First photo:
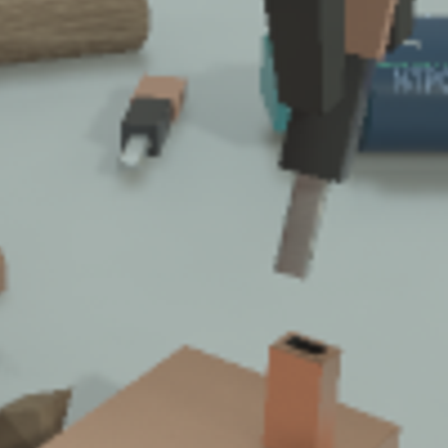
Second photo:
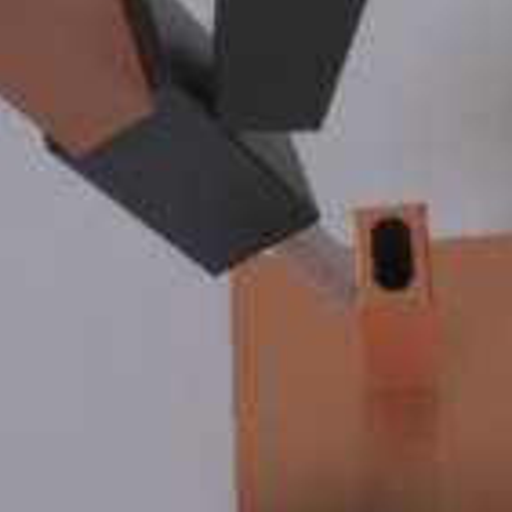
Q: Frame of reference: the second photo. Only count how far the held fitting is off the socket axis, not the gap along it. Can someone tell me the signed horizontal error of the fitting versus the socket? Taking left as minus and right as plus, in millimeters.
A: -4 mm
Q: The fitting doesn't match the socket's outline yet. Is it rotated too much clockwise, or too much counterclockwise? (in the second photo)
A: It's rotated too much counterclockwise.
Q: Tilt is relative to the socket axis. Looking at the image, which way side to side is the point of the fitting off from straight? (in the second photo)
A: Right
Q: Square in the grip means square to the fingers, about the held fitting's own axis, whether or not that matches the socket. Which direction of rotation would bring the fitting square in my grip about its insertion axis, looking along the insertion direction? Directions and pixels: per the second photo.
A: Clockwise
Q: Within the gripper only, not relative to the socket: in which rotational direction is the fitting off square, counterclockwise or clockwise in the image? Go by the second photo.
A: Counterclockwise
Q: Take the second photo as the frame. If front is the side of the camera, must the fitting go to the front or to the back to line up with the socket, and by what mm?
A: To the back, 6 mm.
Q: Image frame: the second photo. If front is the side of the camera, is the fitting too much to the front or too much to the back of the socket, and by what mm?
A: Too much to the front, 6 mm.
